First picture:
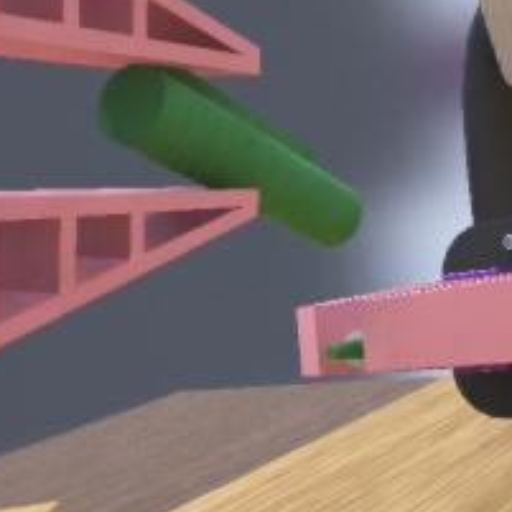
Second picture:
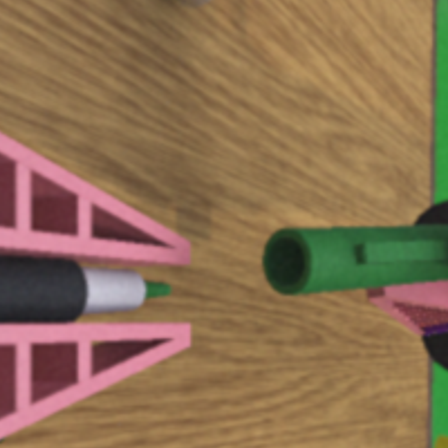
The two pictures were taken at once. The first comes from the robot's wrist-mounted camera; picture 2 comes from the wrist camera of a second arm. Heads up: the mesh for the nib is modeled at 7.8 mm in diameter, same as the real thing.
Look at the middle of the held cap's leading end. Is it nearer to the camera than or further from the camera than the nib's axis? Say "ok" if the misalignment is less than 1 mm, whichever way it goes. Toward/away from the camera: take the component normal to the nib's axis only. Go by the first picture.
nearer
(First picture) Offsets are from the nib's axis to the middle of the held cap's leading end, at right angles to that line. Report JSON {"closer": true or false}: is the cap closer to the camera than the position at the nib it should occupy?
{"closer": true}
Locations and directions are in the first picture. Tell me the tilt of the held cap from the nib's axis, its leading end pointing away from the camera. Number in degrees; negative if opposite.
+2
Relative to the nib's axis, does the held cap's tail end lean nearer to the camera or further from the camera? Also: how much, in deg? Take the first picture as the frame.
nearer, 2°
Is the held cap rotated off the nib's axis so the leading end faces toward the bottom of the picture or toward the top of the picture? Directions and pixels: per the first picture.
down
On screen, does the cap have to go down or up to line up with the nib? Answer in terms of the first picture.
Down
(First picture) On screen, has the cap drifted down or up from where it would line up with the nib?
Up
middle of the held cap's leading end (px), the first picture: [334, 216]
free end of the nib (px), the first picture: [330, 353]
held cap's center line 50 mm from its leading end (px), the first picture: [164, 121]
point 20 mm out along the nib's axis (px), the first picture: [267, 361]
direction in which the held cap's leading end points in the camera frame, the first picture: [0.45, 0.31, 0.84]
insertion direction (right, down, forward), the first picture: [0.48, 0.09, 0.87]
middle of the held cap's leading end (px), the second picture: [285, 261]
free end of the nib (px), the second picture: [165, 289]
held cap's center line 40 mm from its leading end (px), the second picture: [420, 254]
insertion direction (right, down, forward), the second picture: [-0.49, 0.03, -0.87]
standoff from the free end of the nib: 1.4 mm
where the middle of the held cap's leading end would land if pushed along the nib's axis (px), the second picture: [281, 261]
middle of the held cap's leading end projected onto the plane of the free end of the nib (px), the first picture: [338, 216]
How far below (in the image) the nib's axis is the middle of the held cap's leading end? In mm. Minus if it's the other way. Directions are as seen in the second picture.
-5.0
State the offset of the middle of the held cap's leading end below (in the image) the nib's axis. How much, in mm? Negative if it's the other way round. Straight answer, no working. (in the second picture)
-5.0
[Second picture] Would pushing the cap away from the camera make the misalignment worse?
No
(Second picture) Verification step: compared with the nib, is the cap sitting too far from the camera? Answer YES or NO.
NO
